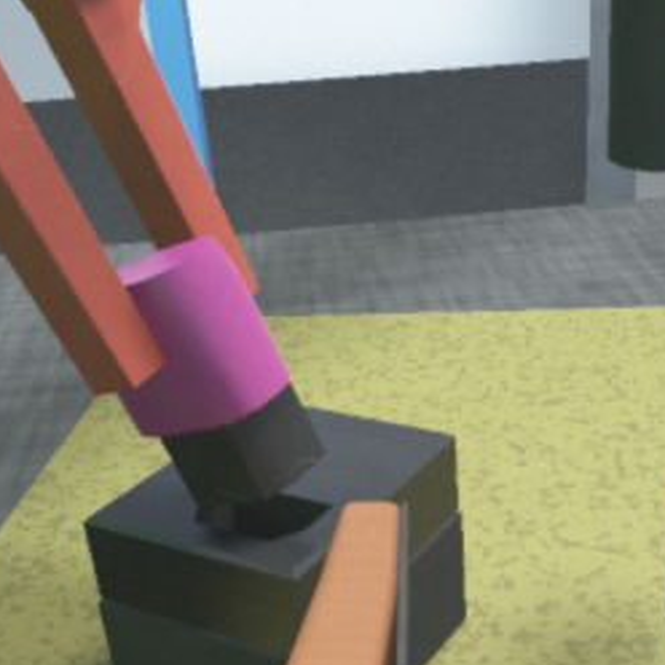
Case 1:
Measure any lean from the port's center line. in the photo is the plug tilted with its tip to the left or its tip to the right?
right
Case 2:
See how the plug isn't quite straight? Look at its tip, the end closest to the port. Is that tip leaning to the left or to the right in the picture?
Right
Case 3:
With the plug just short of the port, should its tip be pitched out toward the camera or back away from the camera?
Back away from the camera
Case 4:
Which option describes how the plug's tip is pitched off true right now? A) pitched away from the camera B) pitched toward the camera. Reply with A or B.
B
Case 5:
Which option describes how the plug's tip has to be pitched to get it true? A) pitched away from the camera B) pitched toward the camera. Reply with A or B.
A
